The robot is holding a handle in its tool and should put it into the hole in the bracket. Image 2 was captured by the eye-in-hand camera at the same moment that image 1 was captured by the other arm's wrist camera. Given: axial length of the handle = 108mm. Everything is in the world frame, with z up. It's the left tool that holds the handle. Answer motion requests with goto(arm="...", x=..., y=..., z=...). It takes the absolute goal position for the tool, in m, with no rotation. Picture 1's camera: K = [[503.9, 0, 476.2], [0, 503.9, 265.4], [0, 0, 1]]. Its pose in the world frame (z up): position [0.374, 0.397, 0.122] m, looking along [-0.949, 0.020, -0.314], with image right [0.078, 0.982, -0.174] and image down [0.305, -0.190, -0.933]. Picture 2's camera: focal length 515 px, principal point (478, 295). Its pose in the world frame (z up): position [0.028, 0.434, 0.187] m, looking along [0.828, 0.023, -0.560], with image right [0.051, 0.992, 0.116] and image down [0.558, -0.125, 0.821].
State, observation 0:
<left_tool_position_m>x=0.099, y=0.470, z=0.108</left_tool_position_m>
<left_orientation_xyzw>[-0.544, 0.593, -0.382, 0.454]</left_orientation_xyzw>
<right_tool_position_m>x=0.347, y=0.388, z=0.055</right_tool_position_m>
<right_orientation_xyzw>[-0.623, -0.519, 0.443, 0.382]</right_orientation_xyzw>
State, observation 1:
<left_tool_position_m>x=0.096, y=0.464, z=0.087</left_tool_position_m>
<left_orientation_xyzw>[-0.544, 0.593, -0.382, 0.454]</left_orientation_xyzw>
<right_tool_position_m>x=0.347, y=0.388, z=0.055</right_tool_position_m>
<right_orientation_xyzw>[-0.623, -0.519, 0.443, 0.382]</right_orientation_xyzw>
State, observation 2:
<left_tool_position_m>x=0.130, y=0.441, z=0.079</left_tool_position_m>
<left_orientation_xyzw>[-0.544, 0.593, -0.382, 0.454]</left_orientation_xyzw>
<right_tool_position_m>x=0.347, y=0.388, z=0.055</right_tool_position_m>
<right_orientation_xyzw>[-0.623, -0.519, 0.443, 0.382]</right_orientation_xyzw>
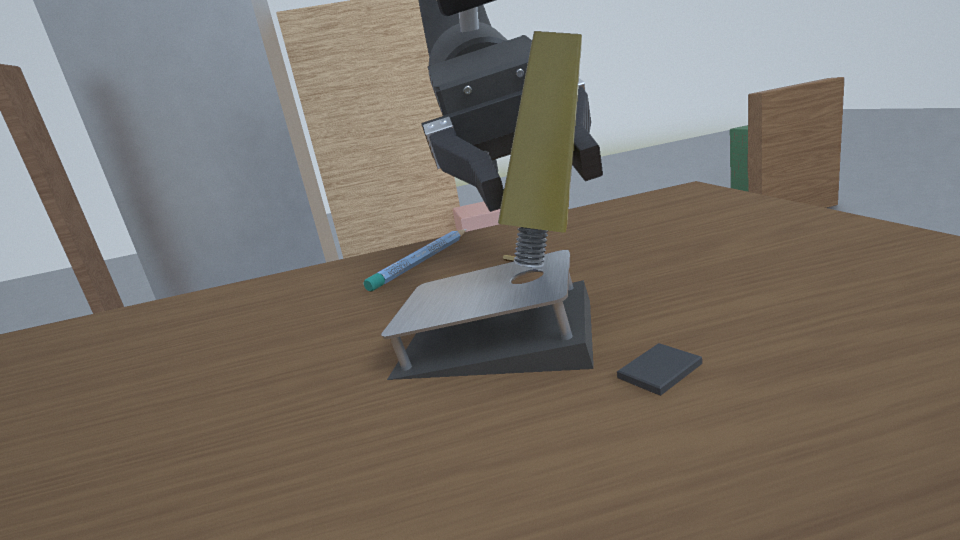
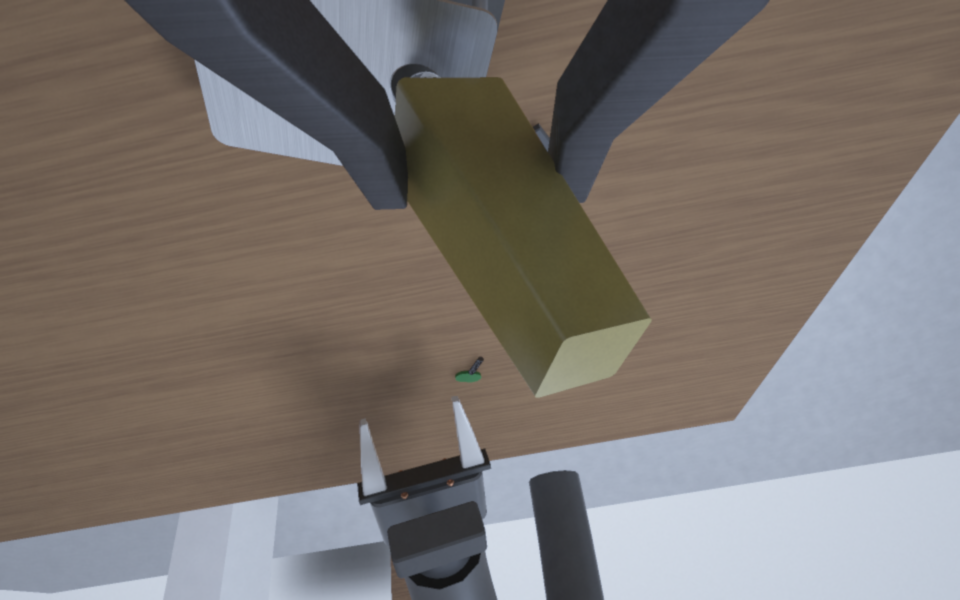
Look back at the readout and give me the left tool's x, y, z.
x=0.130, y=0.441, z=0.079
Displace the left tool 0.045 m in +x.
goto(arm="left", x=0.175, y=0.441, z=0.079)
